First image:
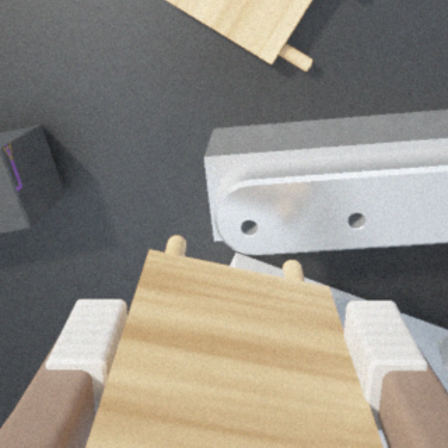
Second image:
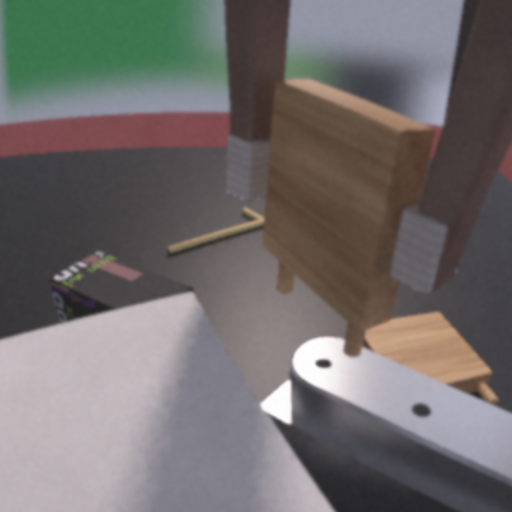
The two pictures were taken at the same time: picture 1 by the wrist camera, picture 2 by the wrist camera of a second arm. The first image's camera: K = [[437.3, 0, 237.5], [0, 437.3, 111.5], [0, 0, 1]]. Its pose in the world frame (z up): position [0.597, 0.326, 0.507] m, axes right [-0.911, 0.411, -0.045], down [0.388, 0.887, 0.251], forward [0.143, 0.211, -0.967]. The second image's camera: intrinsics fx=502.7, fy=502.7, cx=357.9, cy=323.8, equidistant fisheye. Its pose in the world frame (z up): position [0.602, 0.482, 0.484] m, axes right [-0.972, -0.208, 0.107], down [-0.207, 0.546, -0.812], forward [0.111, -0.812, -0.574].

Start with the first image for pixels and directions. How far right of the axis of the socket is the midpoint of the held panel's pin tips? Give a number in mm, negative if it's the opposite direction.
-18.0

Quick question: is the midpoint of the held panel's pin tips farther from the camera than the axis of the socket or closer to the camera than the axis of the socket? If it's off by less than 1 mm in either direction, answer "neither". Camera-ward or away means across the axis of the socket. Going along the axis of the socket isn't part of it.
neither

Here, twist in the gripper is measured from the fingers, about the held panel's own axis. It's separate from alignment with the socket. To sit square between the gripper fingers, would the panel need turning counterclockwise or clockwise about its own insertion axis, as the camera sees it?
Counterclockwise

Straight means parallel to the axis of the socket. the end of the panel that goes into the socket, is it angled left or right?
left

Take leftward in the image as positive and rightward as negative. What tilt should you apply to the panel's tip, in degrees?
-4°

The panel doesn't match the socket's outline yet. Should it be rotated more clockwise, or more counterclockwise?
It should be rotated more counterclockwise.

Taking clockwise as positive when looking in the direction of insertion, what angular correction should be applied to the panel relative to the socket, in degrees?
-20°

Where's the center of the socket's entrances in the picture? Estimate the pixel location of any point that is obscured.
[302, 224]

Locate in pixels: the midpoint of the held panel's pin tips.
[235, 254]

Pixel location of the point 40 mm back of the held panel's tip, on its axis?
[237, 396]

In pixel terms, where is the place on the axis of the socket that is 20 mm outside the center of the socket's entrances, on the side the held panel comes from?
[311, 267]

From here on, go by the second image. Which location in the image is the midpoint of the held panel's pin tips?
[315, 319]

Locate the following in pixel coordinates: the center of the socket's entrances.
[370, 386]

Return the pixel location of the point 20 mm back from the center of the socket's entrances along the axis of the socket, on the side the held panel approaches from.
[381, 322]

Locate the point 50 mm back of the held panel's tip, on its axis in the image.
[343, 127]

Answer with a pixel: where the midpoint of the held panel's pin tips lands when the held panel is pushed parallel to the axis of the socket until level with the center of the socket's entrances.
[313, 358]

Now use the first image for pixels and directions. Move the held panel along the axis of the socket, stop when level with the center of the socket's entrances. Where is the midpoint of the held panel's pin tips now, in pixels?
[237, 228]

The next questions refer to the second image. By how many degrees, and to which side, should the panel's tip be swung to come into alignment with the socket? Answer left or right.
3 degrees, right

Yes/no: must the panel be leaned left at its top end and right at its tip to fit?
yes
